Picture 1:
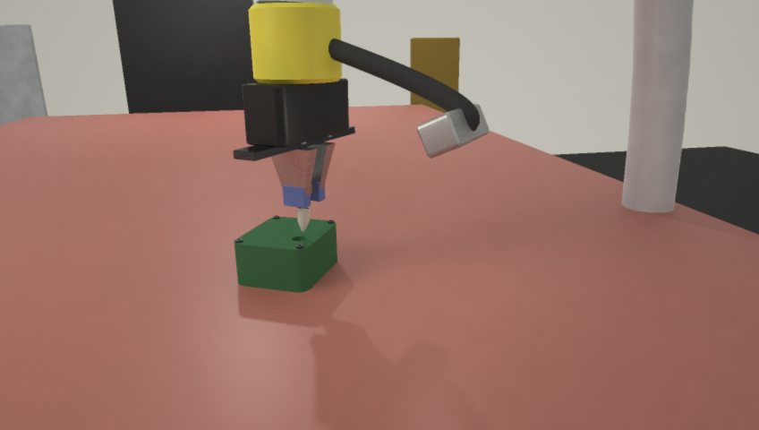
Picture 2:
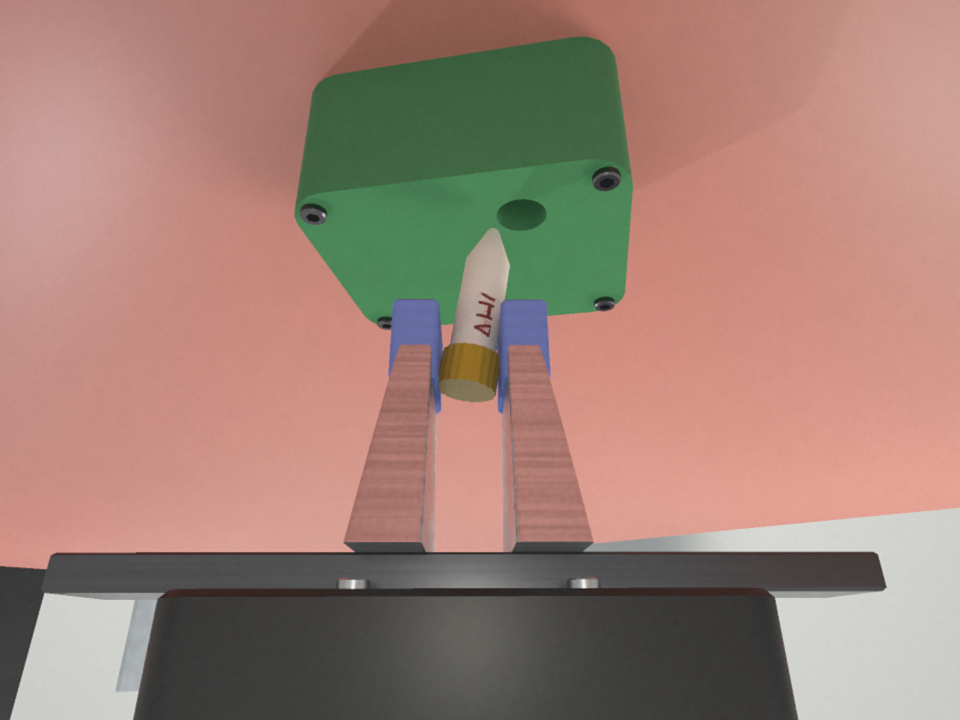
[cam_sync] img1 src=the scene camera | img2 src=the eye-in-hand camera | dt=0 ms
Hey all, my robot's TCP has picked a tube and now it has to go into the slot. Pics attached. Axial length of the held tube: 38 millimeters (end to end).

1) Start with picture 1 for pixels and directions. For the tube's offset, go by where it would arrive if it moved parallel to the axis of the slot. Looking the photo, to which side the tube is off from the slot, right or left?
Right
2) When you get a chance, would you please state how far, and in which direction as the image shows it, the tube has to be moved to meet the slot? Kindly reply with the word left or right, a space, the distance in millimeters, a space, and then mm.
left 3.7 mm
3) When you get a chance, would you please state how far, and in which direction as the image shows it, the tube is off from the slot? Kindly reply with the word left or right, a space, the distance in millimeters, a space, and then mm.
right 3.7 mm
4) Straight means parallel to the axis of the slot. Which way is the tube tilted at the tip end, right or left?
Left
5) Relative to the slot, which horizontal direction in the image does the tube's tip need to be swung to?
Right
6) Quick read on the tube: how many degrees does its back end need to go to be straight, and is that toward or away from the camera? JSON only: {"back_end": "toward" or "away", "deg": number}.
{"back_end": "toward", "deg": 7}
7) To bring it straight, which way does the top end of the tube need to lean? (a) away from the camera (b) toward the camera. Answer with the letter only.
b
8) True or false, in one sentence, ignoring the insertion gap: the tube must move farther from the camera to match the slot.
False, it must not move farther from the camera.
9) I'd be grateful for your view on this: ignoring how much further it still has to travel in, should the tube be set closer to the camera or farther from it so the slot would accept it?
closer
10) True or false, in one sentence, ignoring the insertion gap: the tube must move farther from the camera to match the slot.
False, it must not move farther from the camera.
